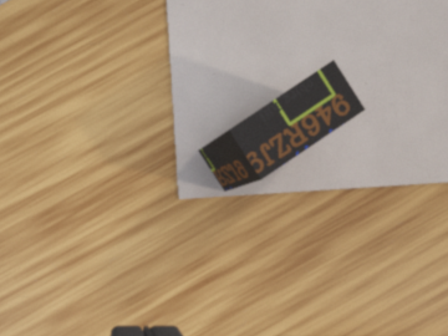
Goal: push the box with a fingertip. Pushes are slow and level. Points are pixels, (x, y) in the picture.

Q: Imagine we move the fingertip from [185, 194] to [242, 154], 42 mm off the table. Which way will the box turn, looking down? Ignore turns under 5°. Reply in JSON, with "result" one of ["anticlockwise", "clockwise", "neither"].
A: {"result": "neither"}
